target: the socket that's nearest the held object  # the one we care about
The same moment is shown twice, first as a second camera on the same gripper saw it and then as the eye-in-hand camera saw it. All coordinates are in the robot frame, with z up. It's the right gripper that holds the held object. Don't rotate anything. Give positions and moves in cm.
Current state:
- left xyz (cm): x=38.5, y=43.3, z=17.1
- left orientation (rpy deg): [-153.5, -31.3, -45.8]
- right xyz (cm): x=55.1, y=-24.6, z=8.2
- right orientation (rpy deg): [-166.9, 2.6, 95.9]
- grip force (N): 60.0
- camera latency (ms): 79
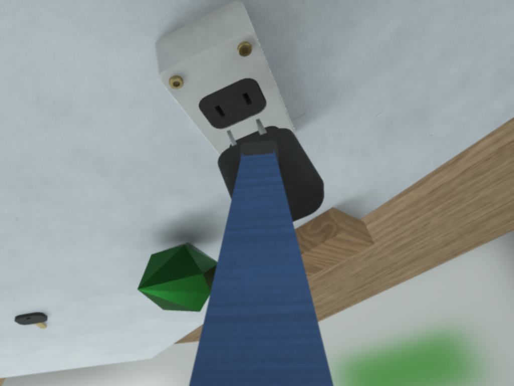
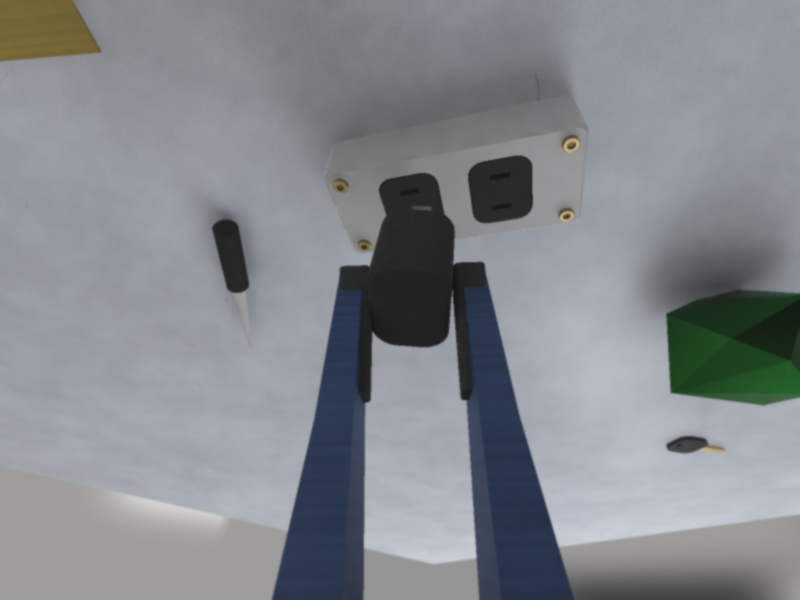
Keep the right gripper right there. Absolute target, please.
x=55.1, y=-24.6, z=8.2
